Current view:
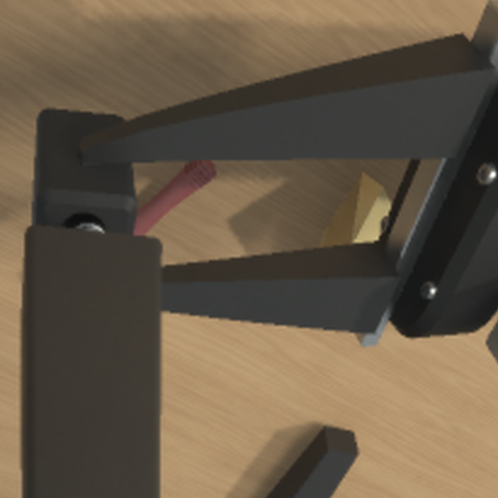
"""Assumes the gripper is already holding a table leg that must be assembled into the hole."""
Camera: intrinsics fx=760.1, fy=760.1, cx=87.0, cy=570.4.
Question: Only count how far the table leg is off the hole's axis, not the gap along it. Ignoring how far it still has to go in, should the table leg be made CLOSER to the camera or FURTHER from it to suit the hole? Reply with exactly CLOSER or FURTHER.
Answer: CLOSER
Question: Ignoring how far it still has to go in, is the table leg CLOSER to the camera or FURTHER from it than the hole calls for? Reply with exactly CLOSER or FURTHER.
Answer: FURTHER
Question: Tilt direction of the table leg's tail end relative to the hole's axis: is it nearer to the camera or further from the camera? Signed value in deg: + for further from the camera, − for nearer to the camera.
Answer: 0
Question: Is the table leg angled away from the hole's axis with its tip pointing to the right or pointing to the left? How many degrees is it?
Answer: 2° right
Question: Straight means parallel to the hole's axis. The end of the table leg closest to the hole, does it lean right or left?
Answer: It leans right.
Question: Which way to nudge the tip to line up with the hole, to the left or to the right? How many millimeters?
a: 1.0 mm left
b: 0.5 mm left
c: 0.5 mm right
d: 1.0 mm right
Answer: a
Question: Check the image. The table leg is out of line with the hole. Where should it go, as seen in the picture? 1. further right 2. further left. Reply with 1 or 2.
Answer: 2
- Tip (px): (87, 241)
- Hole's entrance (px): (82, 234)
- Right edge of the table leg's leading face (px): (107, 240)
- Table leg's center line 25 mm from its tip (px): (87, 308)
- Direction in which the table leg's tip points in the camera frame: [0.00, -0.84, 0.55]
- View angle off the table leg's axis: 33°
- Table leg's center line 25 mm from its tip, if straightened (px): (91, 307)
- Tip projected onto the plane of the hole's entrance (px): (87, 237)
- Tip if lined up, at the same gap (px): (83, 237)
